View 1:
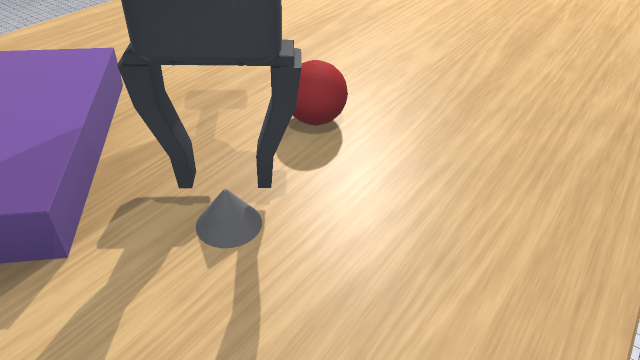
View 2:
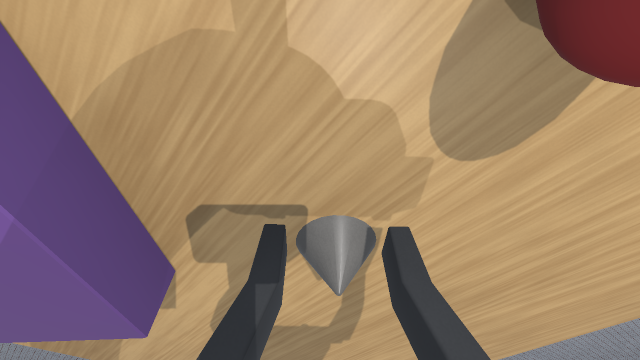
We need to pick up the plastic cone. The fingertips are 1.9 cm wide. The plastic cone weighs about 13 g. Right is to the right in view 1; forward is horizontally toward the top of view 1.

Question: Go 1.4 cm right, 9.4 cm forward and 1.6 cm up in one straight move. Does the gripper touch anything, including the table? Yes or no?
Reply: Yes
